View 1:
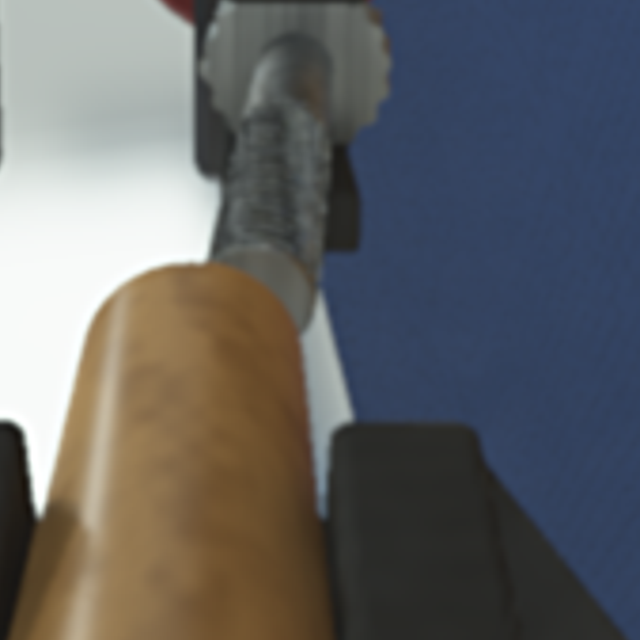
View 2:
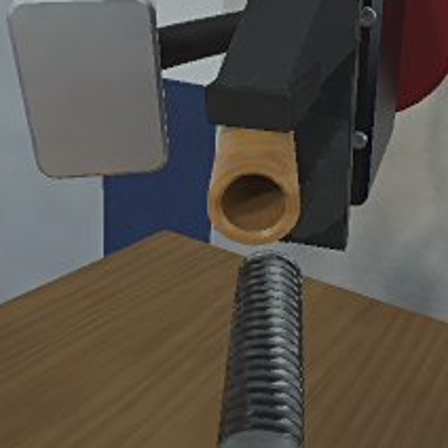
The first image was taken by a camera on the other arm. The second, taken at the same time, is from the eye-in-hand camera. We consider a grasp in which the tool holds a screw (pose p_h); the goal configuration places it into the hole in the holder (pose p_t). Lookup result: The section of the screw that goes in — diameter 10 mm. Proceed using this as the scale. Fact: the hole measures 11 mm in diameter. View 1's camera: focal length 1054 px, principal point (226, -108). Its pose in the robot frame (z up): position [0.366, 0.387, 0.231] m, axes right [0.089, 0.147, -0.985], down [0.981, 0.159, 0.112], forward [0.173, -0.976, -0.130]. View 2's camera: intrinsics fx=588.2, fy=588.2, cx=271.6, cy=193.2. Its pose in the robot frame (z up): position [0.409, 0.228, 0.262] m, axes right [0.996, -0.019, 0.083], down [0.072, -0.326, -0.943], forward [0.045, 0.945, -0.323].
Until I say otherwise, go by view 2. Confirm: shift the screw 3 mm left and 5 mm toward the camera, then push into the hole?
Not yet. Swing the screw's tail end 2° right and 7° toward the camera, pivoting on its tip. Then make that move, and push it straight in.
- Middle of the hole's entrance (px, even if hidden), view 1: (191, 364)
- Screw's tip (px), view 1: (256, 299)
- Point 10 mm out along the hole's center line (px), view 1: (196, 286)
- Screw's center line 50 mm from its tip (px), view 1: (295, 69)
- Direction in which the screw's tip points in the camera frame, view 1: [-0.13, 0.21, -0.97]
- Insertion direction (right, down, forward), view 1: [-0.01, 0.17, -0.98]
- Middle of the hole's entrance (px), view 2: (253, 206)
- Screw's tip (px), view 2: (269, 273)
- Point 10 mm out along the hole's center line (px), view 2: (252, 238)
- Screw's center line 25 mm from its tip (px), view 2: (261, 419)
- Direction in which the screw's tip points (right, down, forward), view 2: [0.03, -0.57, 0.82]
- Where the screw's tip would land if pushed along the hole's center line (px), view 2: (269, 230)
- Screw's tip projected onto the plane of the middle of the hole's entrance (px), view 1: (260, 399)
